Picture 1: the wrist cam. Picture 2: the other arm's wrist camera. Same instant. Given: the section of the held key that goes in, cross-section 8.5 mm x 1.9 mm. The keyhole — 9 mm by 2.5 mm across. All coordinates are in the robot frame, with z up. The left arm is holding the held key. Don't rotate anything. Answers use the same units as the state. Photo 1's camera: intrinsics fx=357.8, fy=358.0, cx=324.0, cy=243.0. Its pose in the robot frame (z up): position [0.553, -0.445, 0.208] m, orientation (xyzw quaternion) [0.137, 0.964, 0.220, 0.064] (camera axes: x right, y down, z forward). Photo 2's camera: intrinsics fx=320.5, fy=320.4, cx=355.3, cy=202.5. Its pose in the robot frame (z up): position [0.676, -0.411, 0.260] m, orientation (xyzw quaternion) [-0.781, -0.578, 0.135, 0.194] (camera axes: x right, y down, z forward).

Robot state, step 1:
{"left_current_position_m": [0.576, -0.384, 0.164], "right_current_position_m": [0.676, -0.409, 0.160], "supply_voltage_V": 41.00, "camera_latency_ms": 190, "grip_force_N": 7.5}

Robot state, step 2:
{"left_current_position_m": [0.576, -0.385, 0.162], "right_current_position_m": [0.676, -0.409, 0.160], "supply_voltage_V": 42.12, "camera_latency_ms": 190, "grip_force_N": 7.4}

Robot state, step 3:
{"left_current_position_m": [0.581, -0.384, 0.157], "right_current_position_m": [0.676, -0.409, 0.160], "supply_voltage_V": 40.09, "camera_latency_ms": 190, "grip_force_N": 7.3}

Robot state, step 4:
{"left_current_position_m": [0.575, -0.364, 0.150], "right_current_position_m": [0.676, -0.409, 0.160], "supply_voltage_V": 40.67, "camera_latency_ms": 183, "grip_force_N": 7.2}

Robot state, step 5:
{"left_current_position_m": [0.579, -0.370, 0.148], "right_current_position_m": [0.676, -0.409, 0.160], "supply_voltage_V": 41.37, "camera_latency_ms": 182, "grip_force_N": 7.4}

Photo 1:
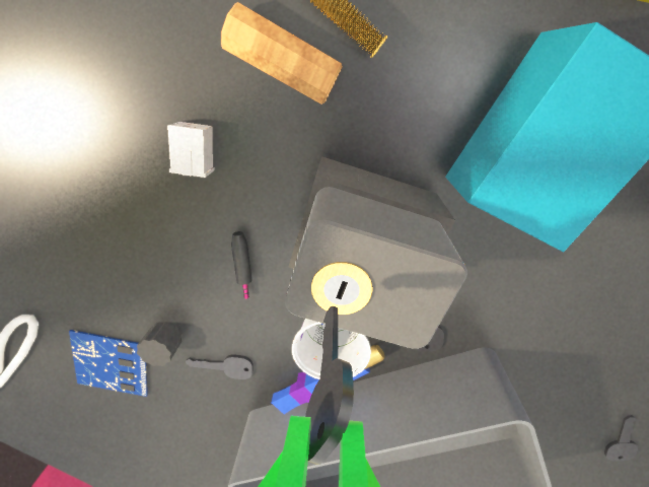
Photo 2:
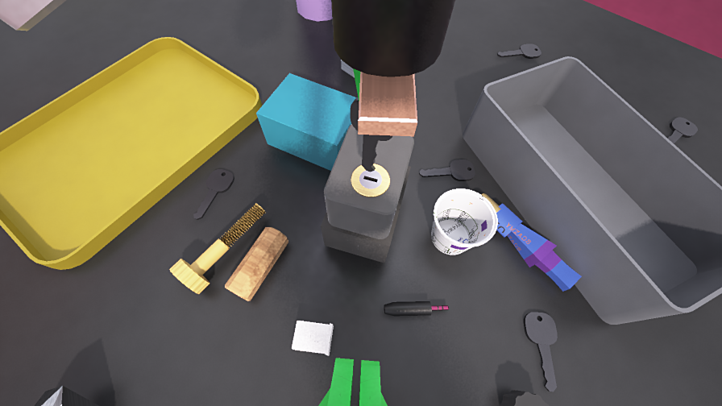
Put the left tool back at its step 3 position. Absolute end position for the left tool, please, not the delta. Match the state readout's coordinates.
[0.581, -0.384, 0.157]
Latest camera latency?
182 ms
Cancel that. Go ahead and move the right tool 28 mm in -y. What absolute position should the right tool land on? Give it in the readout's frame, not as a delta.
[0.676, -0.437, 0.160]
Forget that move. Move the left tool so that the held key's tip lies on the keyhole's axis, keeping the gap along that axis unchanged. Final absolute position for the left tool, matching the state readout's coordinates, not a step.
[0.576, -0.367, 0.148]
